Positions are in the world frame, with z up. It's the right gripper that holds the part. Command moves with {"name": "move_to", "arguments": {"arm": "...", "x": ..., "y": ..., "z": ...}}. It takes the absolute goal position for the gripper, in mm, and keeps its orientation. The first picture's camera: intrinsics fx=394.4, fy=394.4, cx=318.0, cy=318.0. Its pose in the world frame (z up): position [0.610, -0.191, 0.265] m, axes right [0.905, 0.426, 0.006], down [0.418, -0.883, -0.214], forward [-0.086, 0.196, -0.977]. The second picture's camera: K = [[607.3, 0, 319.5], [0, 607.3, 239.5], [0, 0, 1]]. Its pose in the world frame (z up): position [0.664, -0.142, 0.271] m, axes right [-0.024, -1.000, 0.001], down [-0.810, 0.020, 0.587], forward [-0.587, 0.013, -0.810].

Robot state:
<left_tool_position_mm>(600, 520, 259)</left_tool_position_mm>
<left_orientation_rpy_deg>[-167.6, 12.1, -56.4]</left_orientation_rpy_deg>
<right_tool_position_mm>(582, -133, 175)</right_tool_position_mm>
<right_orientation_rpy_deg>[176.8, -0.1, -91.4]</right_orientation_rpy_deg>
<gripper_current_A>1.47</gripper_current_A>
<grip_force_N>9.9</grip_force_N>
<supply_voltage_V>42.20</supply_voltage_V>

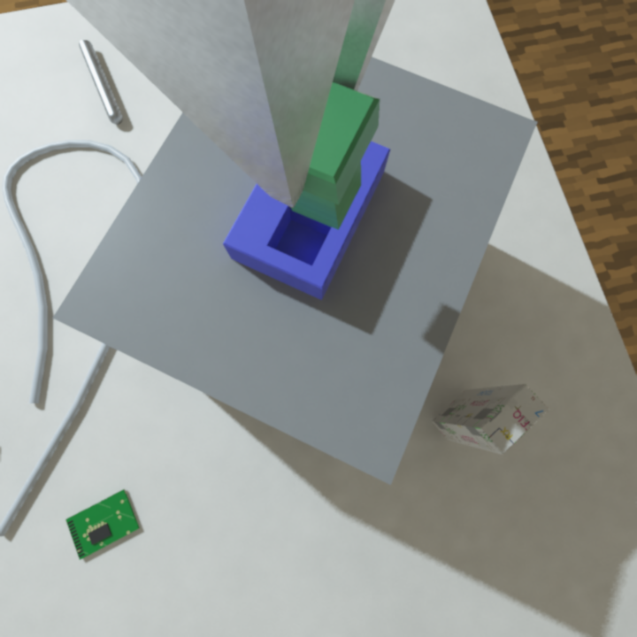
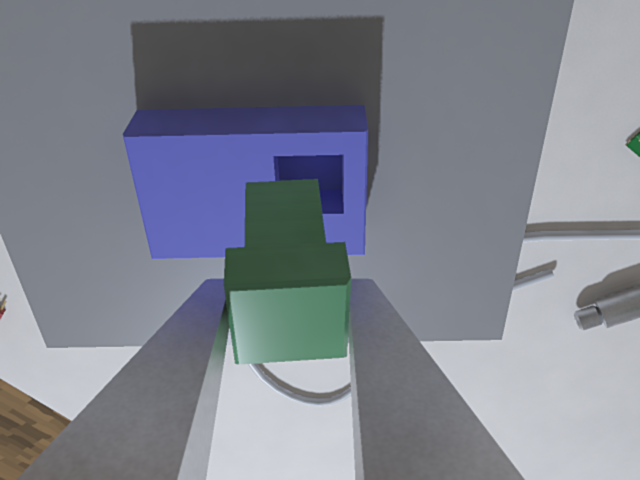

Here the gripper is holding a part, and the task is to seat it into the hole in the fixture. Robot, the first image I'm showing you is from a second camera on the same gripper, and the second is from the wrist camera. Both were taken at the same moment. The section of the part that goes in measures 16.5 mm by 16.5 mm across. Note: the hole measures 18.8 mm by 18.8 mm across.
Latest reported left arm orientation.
[-167.6, 12.1, -56.4]
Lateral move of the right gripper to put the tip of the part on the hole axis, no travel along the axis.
{"name": "move_to", "arguments": {"arm": "right", "x": 574, "y": -139, "z": 175}}
